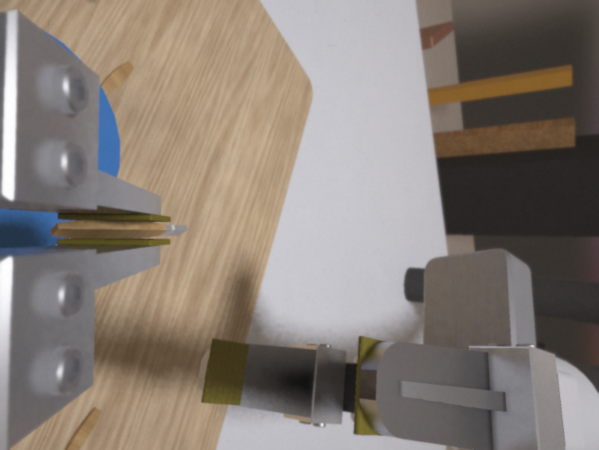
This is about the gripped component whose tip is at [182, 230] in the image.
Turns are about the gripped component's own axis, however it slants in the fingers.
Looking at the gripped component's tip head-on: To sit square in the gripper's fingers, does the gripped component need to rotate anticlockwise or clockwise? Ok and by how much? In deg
22 degrees anticlockwise
